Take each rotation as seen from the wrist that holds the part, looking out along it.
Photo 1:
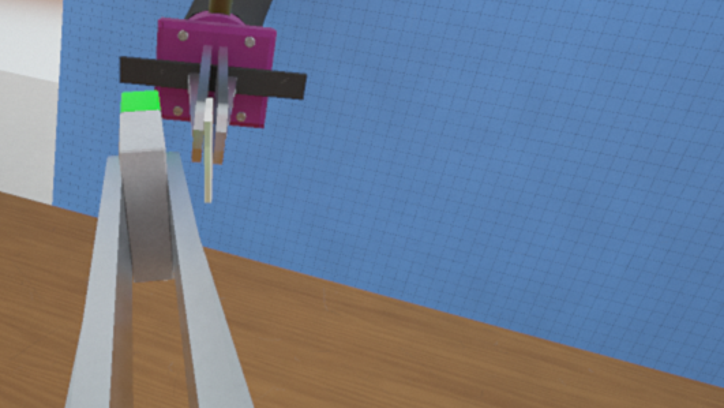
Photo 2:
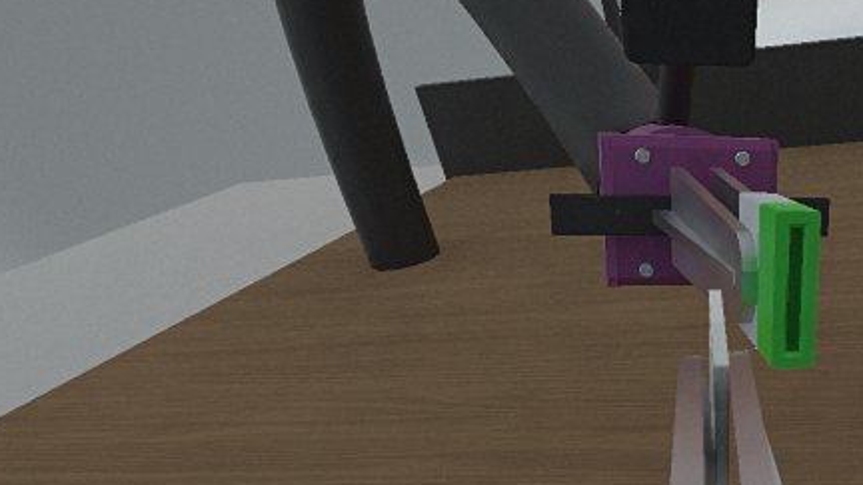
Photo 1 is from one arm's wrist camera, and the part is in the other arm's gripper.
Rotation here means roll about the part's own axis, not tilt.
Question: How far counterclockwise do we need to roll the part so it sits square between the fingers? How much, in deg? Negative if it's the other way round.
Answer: 5
